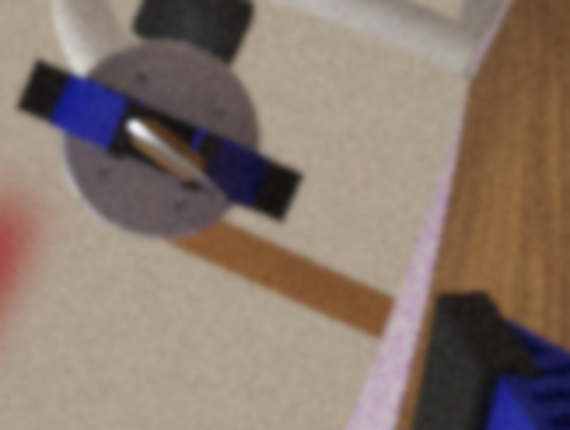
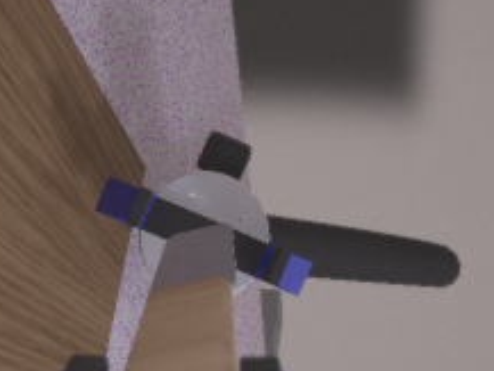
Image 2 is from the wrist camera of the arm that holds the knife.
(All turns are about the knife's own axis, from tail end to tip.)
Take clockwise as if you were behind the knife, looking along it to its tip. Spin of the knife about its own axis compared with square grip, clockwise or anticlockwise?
Anticlockwise

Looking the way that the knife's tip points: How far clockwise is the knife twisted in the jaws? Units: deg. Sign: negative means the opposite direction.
-13.4

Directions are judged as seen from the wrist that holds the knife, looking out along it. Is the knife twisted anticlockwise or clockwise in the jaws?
Anticlockwise

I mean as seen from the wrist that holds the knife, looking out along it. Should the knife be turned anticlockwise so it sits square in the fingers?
No
